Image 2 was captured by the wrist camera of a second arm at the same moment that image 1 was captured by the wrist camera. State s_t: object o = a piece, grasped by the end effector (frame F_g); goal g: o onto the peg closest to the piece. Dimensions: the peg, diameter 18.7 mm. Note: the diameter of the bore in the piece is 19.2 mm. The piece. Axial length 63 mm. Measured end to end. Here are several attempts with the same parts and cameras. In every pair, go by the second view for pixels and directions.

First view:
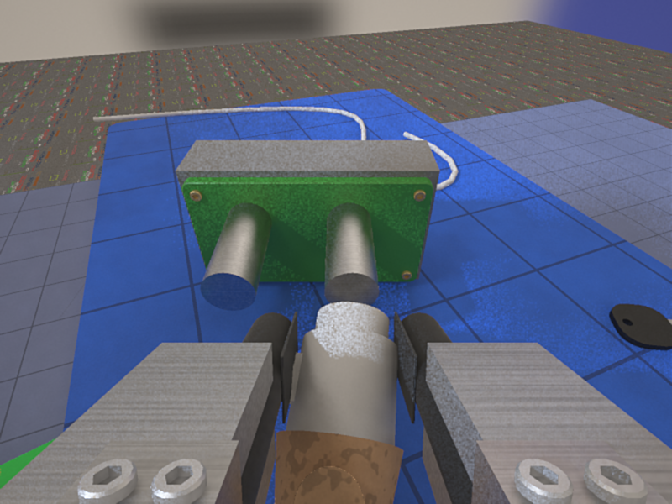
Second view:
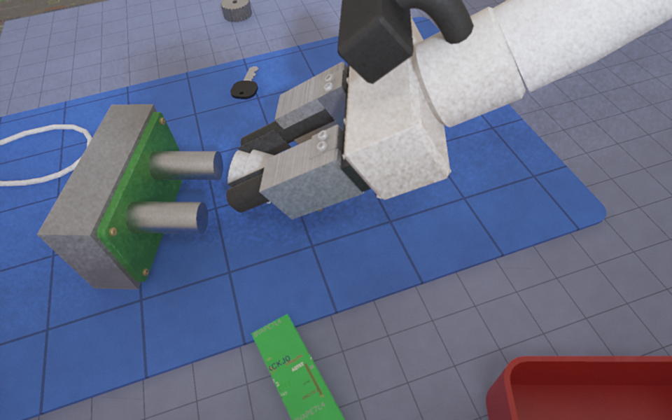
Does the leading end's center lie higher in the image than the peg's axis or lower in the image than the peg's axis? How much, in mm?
lower, 1.2 mm
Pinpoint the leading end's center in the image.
[233, 167]
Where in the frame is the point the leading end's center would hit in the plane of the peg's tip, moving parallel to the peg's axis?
[219, 167]
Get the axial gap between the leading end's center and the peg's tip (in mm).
9.6 mm

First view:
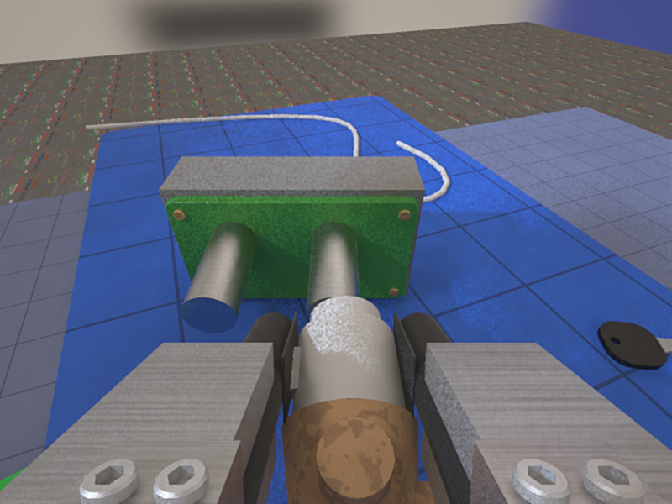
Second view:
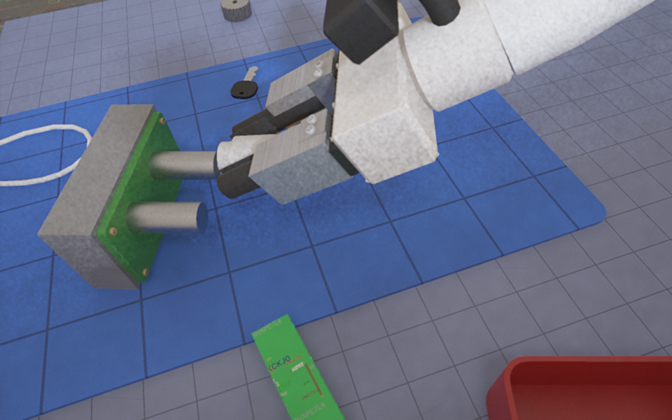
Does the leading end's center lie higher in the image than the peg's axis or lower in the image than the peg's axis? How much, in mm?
higher, 3.7 mm
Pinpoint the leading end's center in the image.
[223, 160]
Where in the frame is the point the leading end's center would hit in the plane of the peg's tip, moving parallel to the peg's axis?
[219, 160]
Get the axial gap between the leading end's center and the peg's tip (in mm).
3.0 mm
